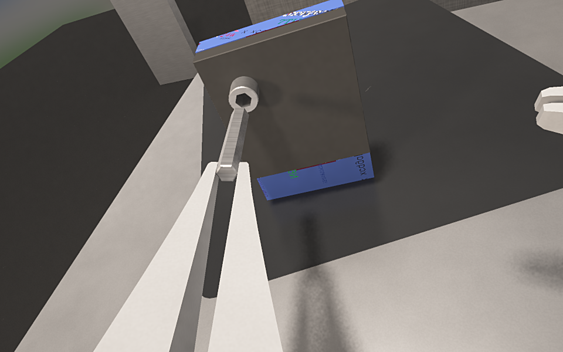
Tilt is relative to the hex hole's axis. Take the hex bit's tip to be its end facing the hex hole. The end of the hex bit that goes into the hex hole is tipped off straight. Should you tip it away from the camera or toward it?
toward
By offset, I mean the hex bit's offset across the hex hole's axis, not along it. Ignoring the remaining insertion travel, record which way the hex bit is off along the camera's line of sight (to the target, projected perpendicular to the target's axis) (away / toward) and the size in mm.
Toward, 0.9 mm
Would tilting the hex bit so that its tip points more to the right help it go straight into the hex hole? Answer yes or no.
no
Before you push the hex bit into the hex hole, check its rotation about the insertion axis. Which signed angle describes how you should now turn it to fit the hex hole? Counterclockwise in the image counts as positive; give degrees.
+18°
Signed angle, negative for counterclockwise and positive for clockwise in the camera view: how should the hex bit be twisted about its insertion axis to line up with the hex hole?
-18°
